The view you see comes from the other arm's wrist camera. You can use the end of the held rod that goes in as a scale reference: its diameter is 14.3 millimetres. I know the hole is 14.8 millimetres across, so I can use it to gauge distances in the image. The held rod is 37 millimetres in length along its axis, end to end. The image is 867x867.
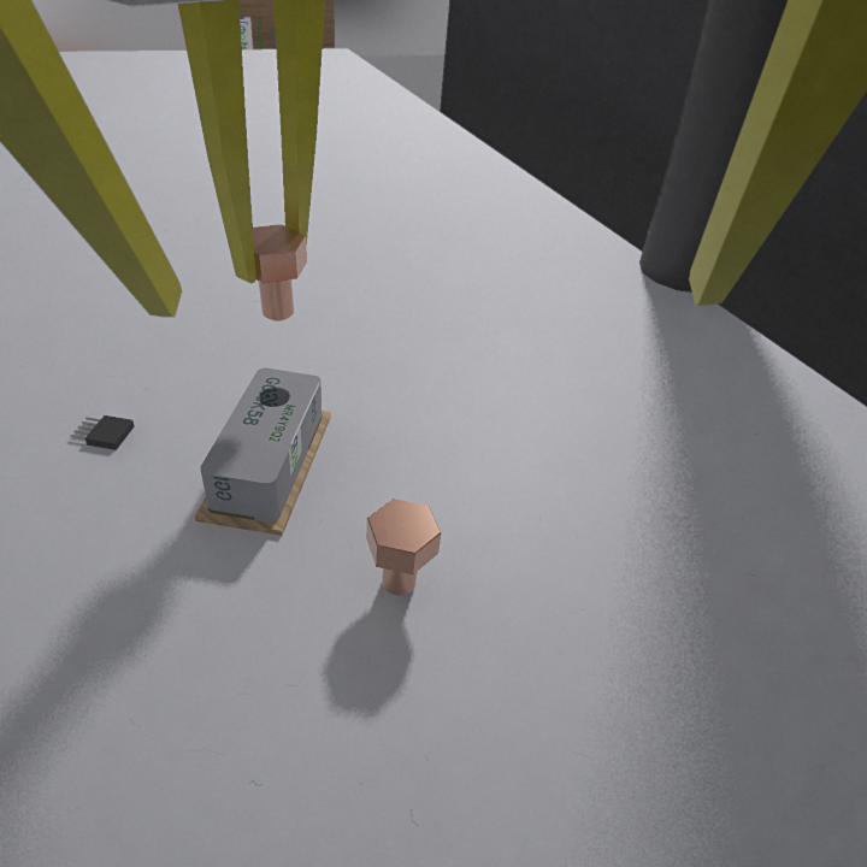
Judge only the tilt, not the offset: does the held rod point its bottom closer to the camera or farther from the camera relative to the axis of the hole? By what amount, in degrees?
farther, 1°
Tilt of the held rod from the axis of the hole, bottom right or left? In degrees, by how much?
right, 1°
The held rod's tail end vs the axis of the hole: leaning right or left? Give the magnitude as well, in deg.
left, 1°
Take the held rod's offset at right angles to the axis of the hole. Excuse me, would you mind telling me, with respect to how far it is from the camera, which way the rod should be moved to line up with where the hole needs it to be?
Nearer the camera
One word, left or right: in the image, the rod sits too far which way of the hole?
right
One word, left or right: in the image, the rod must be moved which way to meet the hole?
left
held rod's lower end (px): (278, 315)
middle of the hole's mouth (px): (274, 396)
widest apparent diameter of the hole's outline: 31 px
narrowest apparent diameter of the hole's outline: 19 px
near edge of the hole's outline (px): (274, 406)
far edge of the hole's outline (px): (273, 387)
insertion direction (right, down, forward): [-0.09, 0.76, 0.65]
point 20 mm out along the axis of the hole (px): (271, 362)
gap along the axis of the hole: 41 mm
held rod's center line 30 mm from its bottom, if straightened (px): (274, 254)
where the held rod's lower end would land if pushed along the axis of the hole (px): (283, 386)
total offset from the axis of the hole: 9 mm
